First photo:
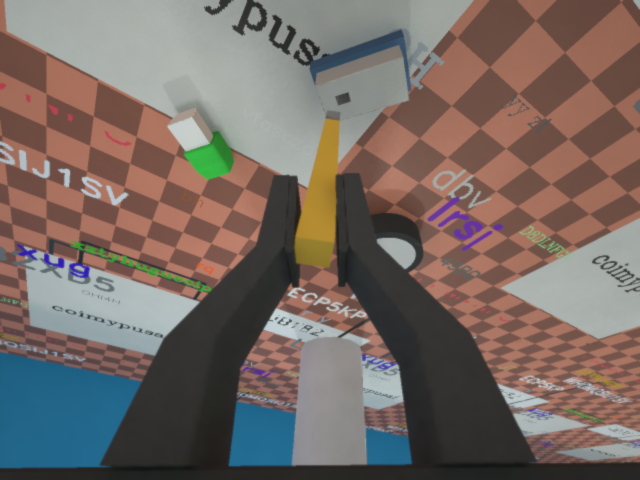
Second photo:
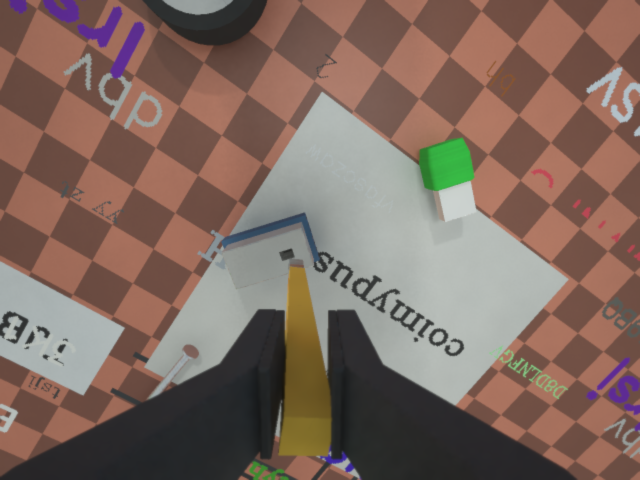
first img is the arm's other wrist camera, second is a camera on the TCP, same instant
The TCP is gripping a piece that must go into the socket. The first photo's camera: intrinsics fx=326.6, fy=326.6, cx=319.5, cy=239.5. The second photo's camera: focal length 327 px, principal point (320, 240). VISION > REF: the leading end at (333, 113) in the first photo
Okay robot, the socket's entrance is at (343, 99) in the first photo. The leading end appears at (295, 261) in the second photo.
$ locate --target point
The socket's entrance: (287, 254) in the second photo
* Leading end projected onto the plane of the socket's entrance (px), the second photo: (296, 253)
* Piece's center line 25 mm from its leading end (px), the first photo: (328, 145)
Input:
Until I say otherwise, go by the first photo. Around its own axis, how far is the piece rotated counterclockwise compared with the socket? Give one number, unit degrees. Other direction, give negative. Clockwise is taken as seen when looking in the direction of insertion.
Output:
-25
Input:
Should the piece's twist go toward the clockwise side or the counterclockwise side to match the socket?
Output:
counterclockwise
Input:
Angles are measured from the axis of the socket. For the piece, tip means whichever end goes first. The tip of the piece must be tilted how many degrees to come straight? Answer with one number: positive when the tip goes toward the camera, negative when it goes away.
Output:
+5°
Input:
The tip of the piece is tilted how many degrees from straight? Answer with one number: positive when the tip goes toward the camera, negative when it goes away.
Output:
-5°
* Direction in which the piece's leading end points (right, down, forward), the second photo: [-0.09, -0.32, 0.94]
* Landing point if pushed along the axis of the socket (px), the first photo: (333, 100)
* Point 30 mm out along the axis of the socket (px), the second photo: (282, 282)
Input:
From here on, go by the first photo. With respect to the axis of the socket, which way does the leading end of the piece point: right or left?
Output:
Right
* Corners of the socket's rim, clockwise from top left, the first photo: (335, 96), (348, 92), (351, 101), (337, 105)
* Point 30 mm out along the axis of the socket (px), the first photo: (343, 140)
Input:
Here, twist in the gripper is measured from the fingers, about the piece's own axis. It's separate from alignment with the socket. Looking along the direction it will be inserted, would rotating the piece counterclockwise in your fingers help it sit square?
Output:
Yes
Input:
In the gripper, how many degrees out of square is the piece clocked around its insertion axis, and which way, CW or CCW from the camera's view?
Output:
8° CW
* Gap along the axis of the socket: 10.2 mm
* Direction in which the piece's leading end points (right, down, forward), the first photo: [0.09, -0.69, 0.72]
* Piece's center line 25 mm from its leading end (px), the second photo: (297, 293)
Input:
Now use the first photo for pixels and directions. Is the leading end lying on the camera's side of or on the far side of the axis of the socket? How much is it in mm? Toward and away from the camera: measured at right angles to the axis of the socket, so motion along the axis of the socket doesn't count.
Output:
0.6 mm to the far side
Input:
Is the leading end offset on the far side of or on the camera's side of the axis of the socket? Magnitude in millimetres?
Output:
0.6 mm to the far side
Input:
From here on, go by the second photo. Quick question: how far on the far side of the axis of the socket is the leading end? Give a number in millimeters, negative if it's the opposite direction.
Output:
-1.1
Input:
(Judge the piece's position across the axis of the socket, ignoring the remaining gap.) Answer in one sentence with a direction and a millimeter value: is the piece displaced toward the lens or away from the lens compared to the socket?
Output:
It is displaced 1.1 mm toward the lens.
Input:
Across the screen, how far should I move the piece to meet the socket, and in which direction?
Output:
3.5 mm to the left
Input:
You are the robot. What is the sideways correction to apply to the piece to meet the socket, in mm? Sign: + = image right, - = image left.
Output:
-3.5 mm
